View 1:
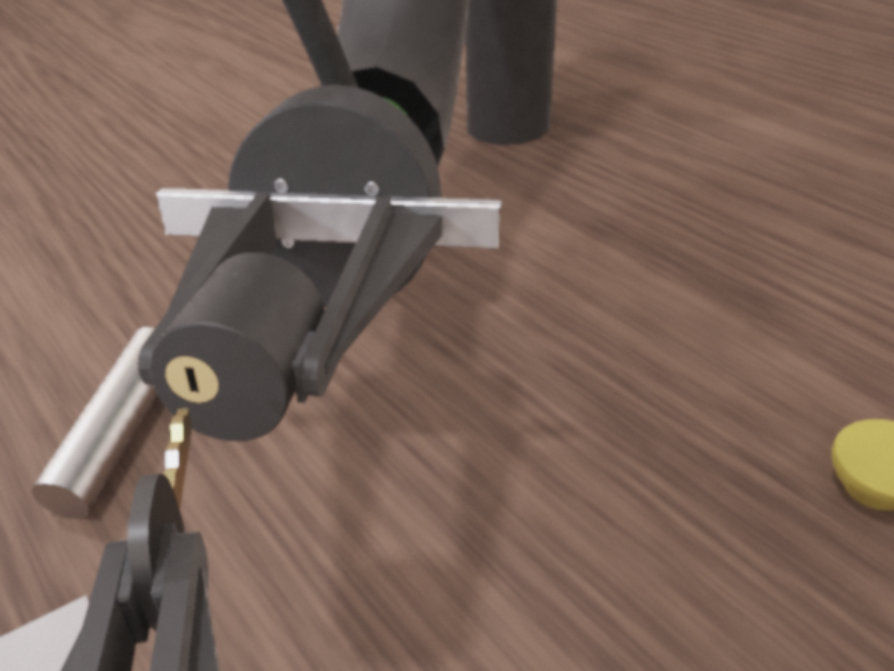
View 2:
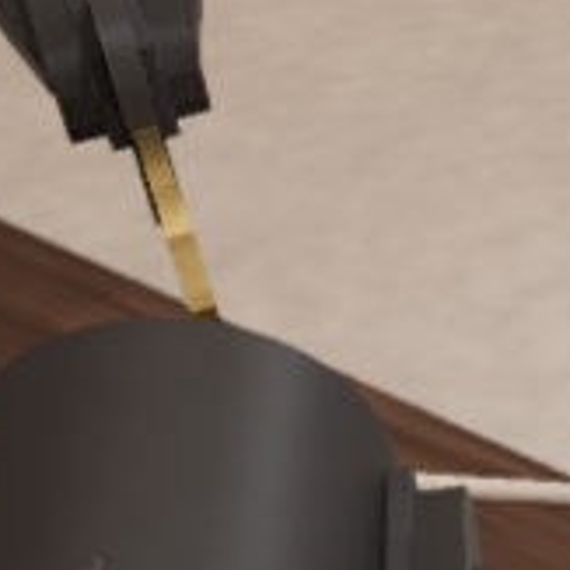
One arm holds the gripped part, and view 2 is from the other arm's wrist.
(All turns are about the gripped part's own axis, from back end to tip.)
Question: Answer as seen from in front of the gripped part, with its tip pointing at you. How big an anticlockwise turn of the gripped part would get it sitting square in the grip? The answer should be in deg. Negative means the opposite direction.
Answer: 0
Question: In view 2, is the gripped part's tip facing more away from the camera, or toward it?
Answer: Toward
